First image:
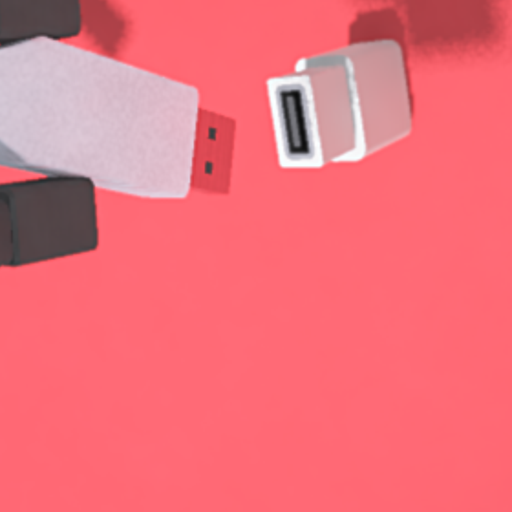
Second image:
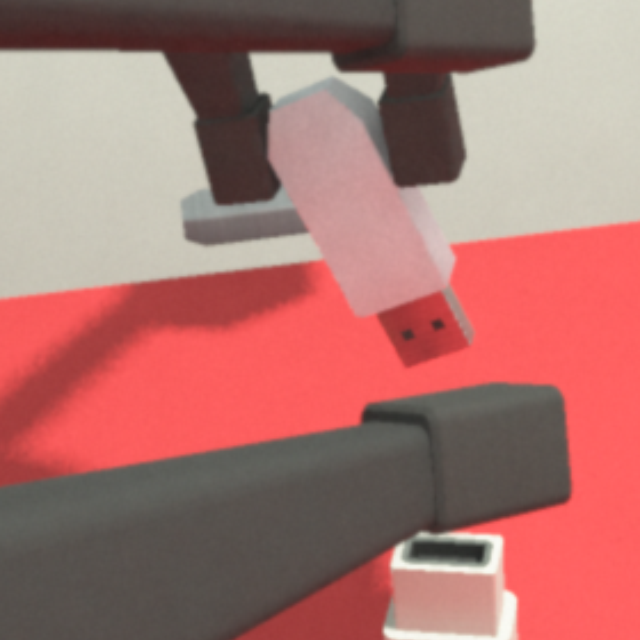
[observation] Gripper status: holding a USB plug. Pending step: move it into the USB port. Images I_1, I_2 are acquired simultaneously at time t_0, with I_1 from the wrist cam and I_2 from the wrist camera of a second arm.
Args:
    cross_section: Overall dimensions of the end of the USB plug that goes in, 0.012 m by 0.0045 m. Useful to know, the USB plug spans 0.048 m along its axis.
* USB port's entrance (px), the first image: (295, 122)
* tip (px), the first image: (222, 157)
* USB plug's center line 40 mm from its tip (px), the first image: (25, 103)
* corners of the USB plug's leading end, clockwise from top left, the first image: (215, 120), (237, 119), (230, 195), (208, 195)
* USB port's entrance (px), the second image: (447, 551)
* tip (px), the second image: (440, 351)
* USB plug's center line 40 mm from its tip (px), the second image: (325, 137)
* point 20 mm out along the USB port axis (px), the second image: (441, 449)
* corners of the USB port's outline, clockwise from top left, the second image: (412, 540), (486, 544), (482, 563), (407, 559)
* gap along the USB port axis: 33 mm
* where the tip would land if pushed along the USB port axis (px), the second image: (449, 520)
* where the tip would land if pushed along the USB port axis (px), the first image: (330, 115)
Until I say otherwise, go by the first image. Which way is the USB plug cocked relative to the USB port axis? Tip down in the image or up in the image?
down
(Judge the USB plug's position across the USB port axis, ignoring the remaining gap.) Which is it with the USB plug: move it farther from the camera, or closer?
Move it farther from the camera, 8 mm.
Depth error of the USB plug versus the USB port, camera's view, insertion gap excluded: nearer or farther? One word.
nearer
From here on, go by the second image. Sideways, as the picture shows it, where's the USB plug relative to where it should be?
Too far right
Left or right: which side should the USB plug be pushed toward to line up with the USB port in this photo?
left
